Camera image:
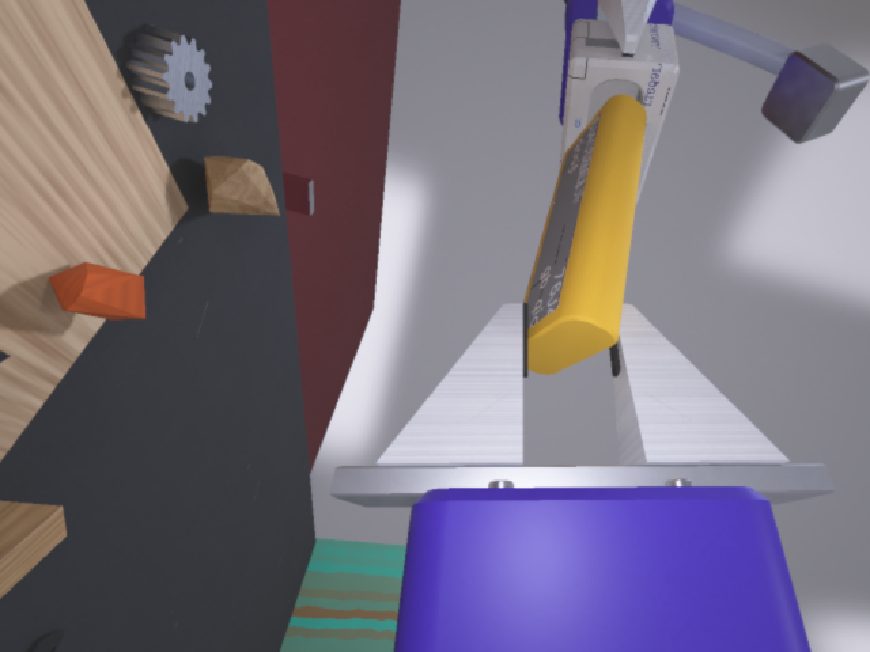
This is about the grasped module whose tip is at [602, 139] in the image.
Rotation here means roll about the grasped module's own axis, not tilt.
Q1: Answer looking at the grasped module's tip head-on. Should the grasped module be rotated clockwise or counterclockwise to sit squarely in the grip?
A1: Clockwise
